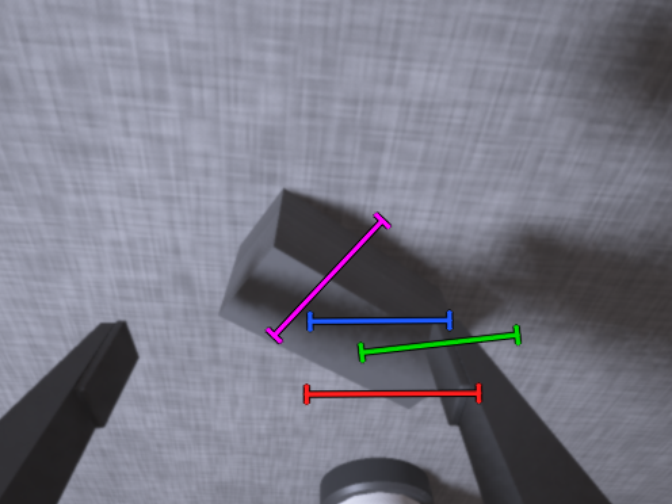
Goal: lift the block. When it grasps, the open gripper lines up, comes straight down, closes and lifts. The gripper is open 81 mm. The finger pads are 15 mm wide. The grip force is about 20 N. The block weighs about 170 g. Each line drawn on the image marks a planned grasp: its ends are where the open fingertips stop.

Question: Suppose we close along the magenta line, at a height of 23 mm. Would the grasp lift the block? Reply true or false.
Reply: true
